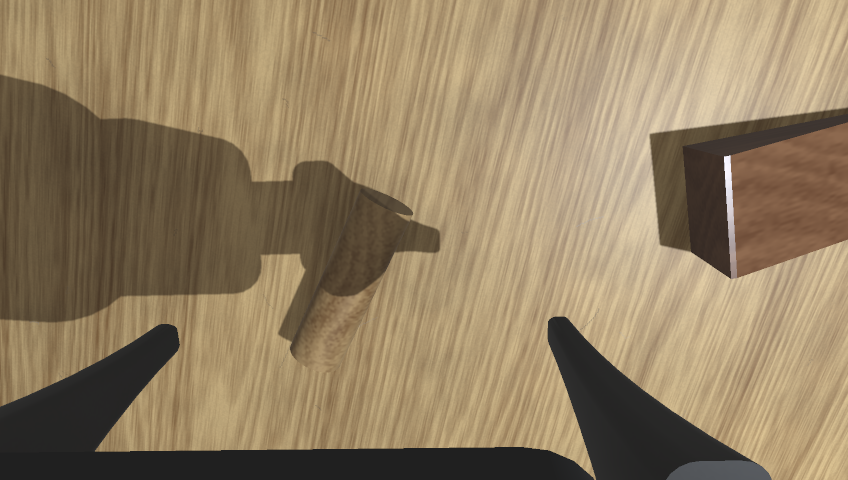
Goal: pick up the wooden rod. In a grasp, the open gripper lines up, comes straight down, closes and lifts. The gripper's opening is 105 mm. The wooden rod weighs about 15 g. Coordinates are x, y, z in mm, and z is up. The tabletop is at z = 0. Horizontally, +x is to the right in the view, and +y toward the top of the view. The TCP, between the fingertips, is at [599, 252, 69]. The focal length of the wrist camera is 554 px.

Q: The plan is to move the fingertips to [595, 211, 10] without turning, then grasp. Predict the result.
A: A finger catches its edge, and pushes it aside.
